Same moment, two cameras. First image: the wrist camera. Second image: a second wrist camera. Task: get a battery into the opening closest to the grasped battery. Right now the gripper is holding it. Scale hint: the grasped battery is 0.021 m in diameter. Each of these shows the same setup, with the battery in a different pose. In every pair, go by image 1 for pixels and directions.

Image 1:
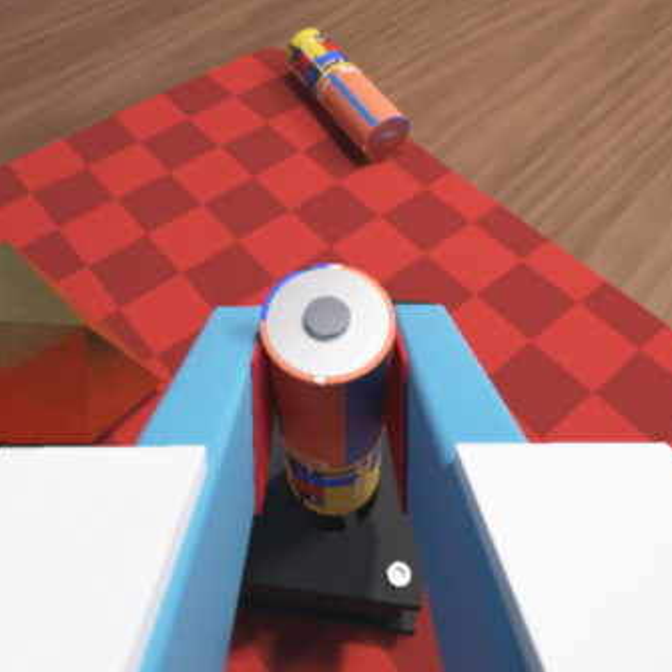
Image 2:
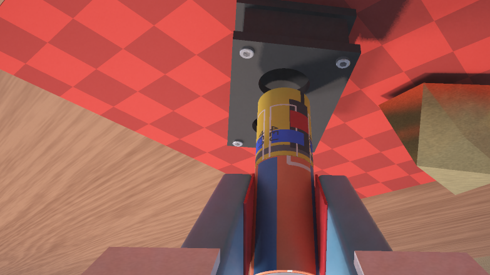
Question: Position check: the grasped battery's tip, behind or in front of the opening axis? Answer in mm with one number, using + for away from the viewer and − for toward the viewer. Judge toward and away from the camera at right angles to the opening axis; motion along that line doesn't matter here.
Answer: -0.1
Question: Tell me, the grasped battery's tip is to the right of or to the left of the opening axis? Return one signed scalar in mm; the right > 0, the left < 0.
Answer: 0.0
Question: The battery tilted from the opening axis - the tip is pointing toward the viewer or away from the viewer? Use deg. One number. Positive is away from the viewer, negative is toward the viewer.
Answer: 6
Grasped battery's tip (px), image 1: [333, 468]
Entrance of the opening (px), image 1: [333, 486]
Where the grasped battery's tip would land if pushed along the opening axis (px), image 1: [333, 486]
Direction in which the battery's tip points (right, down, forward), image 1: [0.03, 0.60, 0.80]

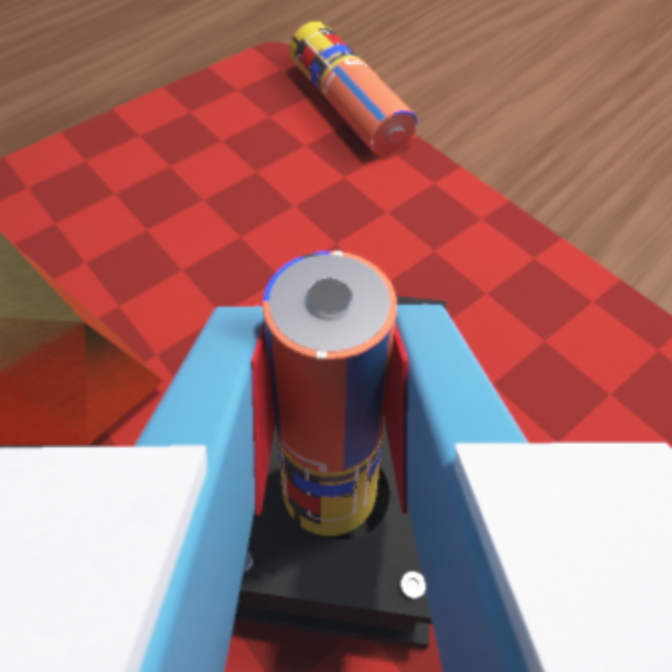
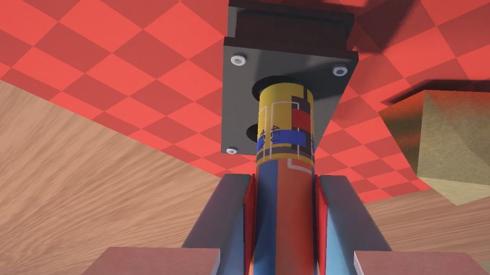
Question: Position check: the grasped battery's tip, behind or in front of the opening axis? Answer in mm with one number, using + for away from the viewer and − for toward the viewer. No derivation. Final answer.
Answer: -0.8
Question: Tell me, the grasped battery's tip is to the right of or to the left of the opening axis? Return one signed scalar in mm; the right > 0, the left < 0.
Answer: -3.1
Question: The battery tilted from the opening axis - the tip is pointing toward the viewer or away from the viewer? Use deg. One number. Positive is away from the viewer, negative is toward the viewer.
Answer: 0
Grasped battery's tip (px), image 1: [329, 488]
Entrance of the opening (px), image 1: [343, 491]
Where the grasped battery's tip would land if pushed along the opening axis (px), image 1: [329, 495]
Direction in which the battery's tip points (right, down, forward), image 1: [0.01, 0.69, 0.73]

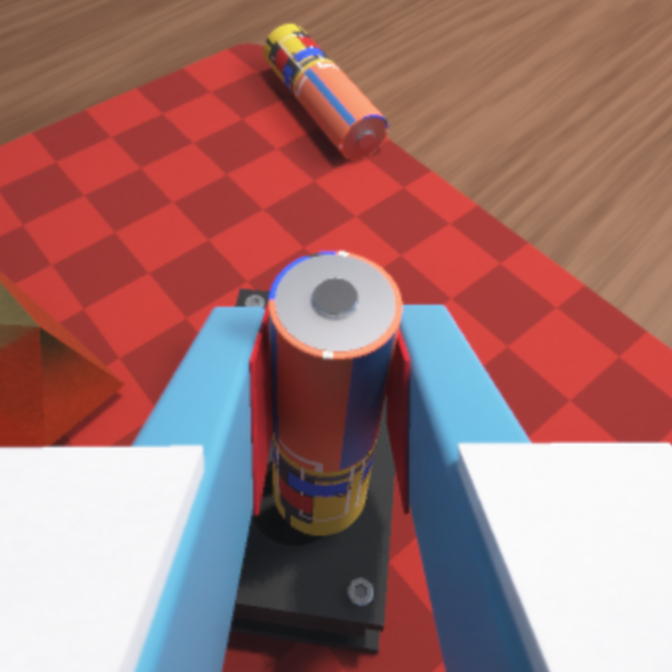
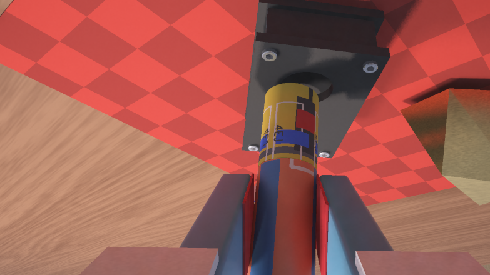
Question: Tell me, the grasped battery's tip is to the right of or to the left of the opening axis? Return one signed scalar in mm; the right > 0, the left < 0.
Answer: 5.7
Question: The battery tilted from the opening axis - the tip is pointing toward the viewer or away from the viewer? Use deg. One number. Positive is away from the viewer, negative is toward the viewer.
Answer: 0
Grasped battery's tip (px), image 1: [319, 488]
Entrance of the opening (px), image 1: [295, 497]
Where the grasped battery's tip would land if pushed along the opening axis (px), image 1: [319, 497]
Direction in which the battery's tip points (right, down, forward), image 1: [-0.03, 0.69, 0.73]
